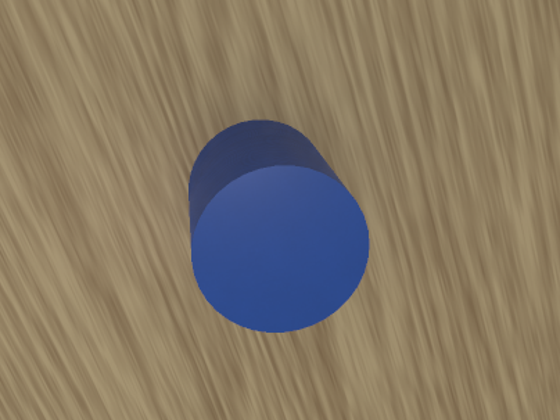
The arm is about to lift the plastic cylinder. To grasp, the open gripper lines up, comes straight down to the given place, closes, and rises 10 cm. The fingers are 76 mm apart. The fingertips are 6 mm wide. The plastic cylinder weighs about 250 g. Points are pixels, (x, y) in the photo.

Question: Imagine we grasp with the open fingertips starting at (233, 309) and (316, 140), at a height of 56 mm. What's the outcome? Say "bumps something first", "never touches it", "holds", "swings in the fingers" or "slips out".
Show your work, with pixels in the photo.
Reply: Way in: clear.
The fingers overlap it by 33 mm from their tips.
Width at the pads: 62 mm
Once gripped, the pads press on it head-on.
Weight: about 250 g
Center of mass: (266, 217), 3 mm horizontally from the middle of where it's gripped
The pads can hold that.
Answer: holds
